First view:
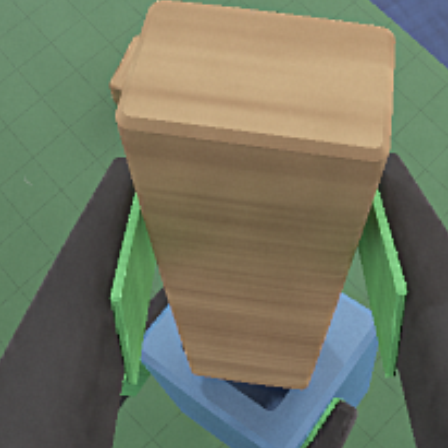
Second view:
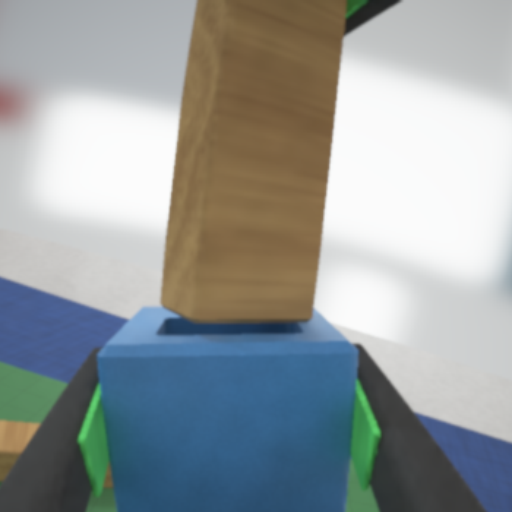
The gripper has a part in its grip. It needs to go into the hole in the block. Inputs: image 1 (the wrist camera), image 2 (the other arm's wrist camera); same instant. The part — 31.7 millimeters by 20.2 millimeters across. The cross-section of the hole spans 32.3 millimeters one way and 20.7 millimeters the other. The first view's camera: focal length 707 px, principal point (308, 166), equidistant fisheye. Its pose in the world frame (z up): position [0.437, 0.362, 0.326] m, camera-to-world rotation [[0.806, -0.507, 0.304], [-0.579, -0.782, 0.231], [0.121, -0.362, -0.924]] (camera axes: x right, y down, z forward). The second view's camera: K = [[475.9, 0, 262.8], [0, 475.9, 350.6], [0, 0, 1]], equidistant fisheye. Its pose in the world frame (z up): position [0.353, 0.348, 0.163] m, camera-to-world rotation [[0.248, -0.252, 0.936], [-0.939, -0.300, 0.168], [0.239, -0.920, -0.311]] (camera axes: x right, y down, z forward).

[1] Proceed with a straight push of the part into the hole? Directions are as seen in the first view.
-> Not yet. Swing the part's rear end 5 deg left and 4 deg away from the camera, pivoting on its leading end. Twist it 29 deg clockwise, as seen from its rear end. Shift the part 2.0 mm left. Then push it straight in.
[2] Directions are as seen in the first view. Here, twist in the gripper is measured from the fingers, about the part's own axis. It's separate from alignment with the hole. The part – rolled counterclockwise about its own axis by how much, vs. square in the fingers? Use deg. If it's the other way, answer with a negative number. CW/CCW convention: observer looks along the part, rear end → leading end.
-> -9
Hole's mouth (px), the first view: (246, 350)
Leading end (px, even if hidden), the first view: (253, 347)
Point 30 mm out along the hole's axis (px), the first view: (233, 310)
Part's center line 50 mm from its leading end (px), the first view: (254, 281)
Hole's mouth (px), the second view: (229, 324)
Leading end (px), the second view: (236, 315)
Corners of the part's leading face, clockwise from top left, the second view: (163, 308), (266, 308), (308, 322), (195, 323)
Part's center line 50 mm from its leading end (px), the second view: (259, 104)
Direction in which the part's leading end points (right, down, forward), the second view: [-0.11, 0.97, 0.23]
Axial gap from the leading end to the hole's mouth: 2.0 mm
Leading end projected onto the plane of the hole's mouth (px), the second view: (236, 323)
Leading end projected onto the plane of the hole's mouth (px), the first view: (254, 350)
